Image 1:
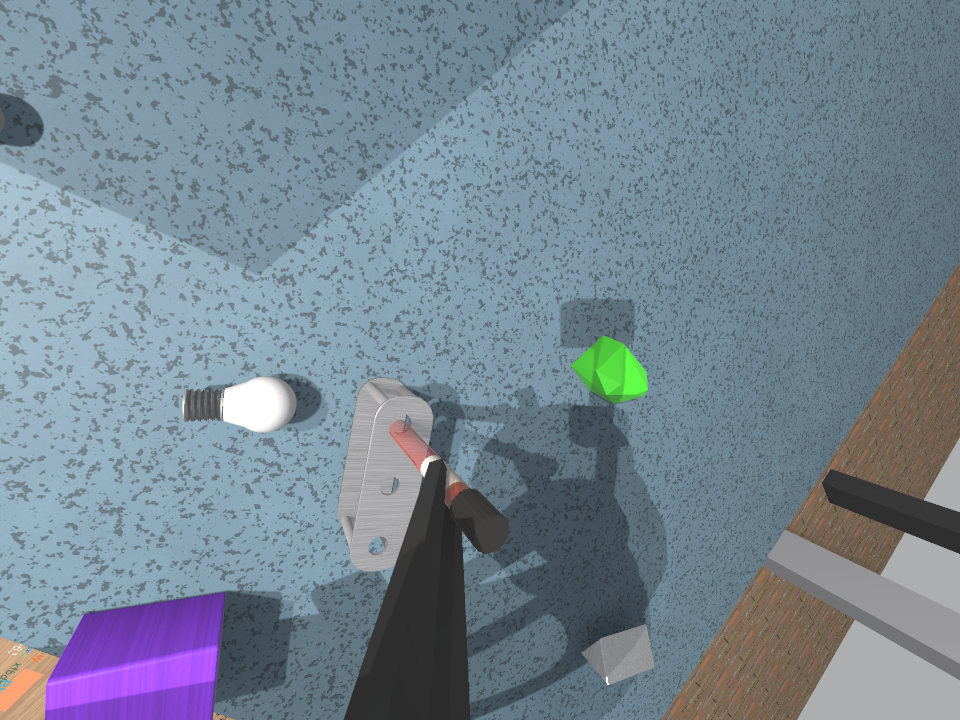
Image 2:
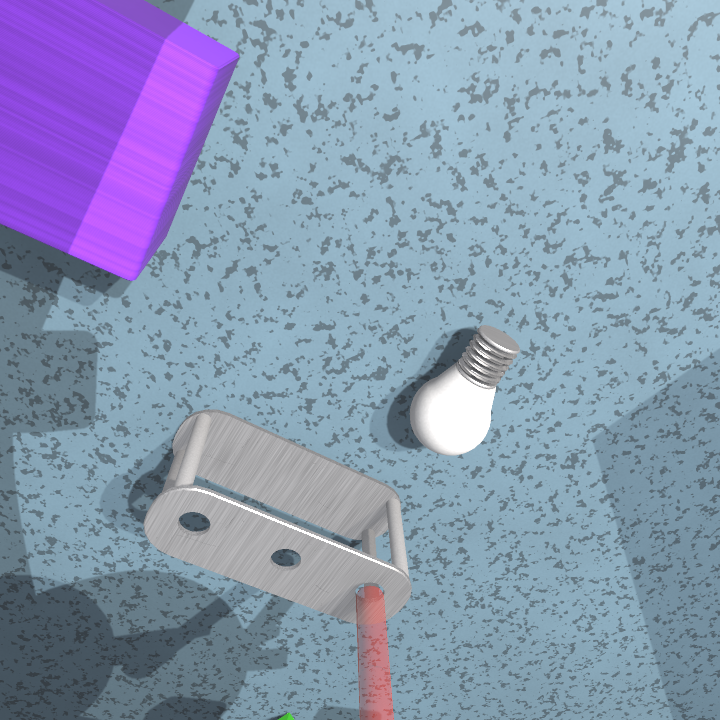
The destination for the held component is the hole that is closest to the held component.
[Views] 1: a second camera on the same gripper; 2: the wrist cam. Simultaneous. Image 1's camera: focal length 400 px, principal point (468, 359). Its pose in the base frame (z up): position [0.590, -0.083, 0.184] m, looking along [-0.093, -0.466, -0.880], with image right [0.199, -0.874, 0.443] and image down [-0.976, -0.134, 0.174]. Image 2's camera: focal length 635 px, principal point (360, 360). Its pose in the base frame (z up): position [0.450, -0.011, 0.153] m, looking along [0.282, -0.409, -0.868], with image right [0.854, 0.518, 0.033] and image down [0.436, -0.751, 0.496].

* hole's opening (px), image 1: (401, 423)
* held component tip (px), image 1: (398, 428)
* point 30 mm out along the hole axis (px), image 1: (424, 448)
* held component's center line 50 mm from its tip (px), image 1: (442, 478)
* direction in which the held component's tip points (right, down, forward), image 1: [-0.44, -0.17, 0.88]
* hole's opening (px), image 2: (369, 592)
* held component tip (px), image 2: (369, 594)
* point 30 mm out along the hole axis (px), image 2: (374, 683)
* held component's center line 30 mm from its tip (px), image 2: (375, 687)
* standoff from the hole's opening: 3 mm
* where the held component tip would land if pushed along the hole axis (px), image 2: (369, 587)
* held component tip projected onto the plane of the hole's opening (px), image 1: (396, 426)
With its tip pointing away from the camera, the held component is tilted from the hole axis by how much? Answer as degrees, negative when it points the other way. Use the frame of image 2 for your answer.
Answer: 0
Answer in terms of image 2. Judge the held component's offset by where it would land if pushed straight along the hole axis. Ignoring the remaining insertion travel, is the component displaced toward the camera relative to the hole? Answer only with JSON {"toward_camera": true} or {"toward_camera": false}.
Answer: {"toward_camera": true}
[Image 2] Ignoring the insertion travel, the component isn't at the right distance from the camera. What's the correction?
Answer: Move it farther from the camera.
